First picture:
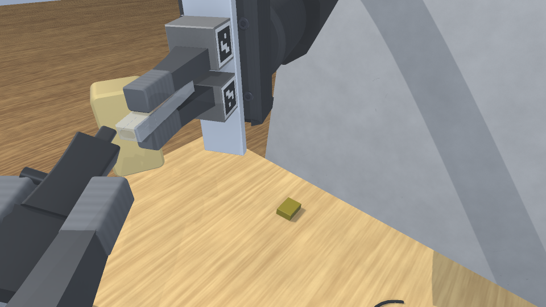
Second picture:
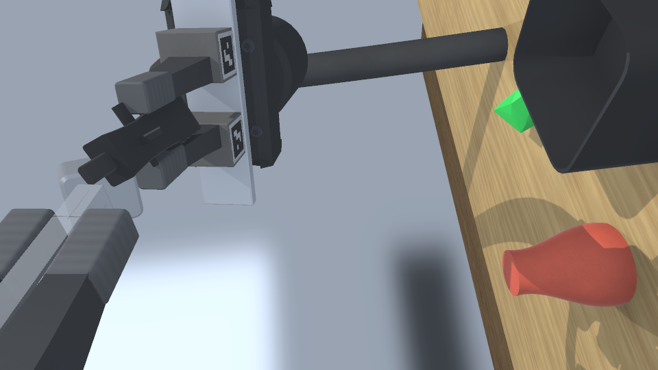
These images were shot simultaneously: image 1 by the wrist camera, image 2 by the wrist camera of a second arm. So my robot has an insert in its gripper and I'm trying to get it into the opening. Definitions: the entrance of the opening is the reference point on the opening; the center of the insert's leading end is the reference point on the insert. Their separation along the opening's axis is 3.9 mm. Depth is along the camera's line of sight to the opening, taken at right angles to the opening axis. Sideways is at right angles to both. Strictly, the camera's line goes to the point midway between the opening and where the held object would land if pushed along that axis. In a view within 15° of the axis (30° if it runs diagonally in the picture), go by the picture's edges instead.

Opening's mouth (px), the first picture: [127, 134]
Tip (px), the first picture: [109, 130]
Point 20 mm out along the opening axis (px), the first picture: [82, 174]
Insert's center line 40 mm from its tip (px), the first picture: [35, 242]
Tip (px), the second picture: [86, 176]
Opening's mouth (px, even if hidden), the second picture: [98, 197]
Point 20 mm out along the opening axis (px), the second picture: [135, 143]
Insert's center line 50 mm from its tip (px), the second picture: [181, 114]
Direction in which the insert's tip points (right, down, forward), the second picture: [-0.09, 0.42, -0.90]
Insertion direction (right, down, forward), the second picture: [-0.04, 0.64, -0.77]
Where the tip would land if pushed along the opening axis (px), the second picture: [76, 187]
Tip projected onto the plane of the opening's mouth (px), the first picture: [117, 123]

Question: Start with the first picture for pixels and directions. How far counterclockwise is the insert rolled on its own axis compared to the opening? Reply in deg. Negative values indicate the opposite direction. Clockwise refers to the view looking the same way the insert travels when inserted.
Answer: -29

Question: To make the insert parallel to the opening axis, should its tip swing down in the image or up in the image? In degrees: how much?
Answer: Down, 12°

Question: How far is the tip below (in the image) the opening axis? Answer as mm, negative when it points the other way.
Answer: -4.4

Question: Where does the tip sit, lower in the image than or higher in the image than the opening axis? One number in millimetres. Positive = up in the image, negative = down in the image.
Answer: +4.4

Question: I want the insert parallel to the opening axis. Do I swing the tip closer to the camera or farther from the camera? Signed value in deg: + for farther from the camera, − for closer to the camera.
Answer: -10

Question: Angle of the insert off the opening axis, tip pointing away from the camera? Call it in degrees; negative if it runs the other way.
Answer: +10

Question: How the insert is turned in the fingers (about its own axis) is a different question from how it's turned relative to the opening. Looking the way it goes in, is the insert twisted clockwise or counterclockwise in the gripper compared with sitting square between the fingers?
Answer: It's twisted clockwise in the gripper.
